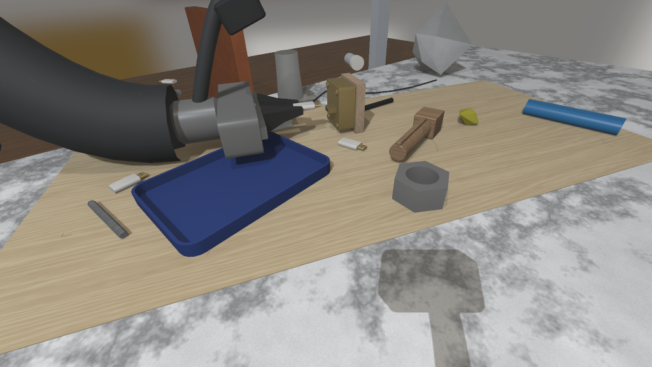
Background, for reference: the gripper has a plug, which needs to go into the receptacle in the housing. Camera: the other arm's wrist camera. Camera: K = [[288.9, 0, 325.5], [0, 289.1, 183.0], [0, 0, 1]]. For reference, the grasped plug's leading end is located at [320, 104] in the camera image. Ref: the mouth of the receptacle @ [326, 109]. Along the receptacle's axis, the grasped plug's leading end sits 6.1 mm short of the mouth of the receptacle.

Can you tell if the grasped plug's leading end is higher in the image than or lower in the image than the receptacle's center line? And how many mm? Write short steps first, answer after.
Tip at [320, 104], receptacle at [326, 109]
Gap along the axis ≈ 6.1 mm
Pushed straight in, it lands at [325, 103]
Its miss has a component of 5.9 px toward the top of the picture
Scale that way ≈ 0.93 px/mm
Offset = 5.9 / 0.93 = 6.3 mm
Answer: Higher, 6.3 mm
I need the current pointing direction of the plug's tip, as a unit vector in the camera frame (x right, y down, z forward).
[0.98, -0.15, 0.16]
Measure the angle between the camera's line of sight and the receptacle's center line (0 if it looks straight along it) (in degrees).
73 degrees
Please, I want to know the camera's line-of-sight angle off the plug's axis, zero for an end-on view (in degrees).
80 degrees
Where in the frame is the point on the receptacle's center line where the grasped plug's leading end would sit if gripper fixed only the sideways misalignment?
[321, 110]
